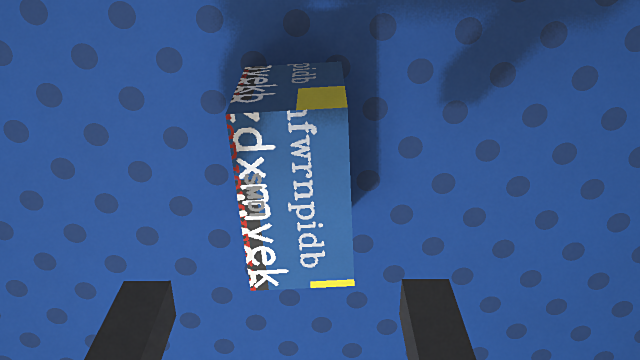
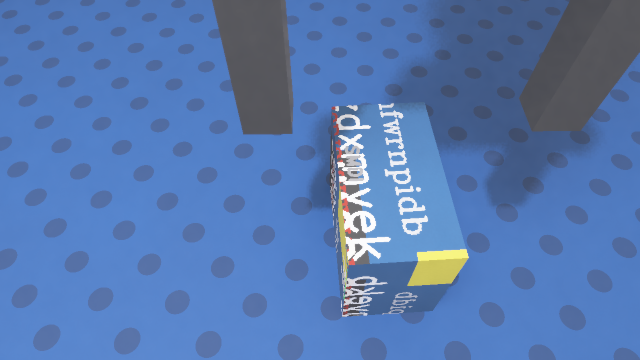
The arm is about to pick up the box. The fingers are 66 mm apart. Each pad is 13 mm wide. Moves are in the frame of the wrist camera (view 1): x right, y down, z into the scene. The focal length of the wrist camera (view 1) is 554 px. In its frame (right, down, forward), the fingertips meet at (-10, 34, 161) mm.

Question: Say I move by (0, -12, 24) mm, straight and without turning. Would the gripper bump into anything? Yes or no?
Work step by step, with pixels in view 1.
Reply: Path of the gripper's tip: (287, 297) to (291, 244)
Height above the table: 94 mm to 66 mm
Nothing is in the way.
Answer: No
